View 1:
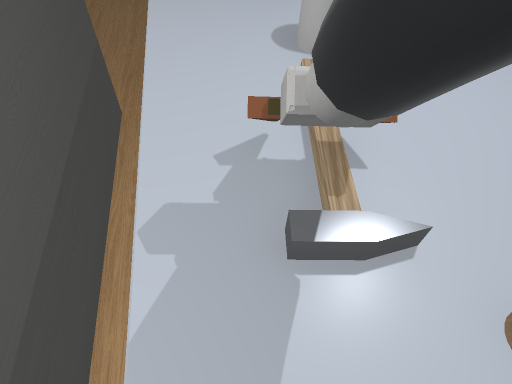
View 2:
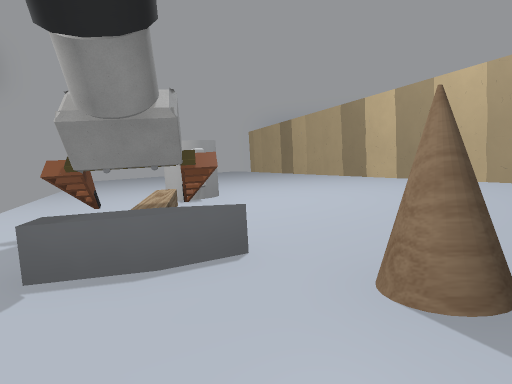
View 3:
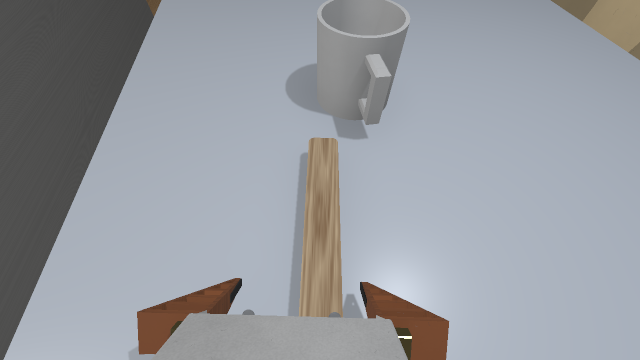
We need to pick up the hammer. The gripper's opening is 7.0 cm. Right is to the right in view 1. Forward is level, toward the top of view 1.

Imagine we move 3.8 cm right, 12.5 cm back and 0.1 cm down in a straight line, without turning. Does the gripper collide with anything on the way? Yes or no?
Yes
